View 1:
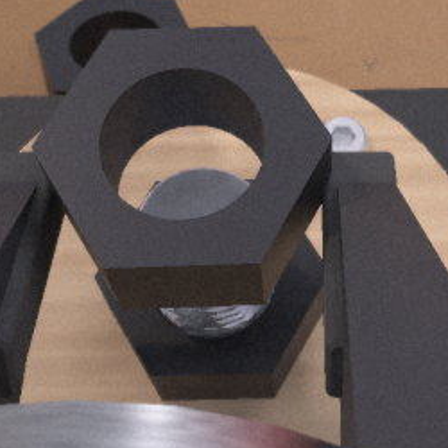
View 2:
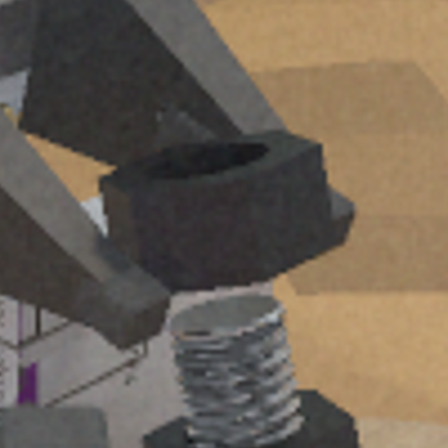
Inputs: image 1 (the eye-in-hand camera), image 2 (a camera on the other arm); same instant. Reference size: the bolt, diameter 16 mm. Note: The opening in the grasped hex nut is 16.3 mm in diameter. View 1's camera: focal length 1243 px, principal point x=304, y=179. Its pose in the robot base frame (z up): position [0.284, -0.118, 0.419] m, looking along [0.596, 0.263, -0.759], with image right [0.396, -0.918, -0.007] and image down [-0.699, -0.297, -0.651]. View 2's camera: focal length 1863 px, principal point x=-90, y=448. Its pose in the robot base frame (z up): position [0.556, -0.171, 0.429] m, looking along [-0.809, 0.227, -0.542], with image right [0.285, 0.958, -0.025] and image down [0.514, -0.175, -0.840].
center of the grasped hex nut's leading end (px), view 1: x=193, y=194
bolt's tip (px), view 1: x=202, y=227
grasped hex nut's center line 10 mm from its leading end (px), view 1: x=185, y=156
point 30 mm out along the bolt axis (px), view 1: x=176, y=111
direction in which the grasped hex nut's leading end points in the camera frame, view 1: [0.00, 0.39, 0.92]
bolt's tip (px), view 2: x=224, y=312
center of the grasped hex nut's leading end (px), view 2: x=224, y=261
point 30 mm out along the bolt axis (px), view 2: x=184, y=90
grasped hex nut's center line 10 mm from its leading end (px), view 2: x=211, y=188
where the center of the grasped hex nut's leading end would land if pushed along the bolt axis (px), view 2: x=233, y=312
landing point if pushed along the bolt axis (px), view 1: x=198, y=217

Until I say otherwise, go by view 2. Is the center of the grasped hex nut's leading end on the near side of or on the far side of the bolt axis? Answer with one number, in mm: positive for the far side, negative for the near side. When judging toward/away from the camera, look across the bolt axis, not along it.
-1

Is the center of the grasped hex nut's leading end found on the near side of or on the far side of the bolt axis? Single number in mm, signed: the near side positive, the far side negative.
1

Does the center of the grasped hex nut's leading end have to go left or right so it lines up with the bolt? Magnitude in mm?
left, 1 mm

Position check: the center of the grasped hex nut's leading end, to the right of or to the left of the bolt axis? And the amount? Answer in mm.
right, 1 mm

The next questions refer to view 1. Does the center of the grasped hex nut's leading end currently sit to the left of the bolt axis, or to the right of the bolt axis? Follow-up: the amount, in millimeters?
0 mm
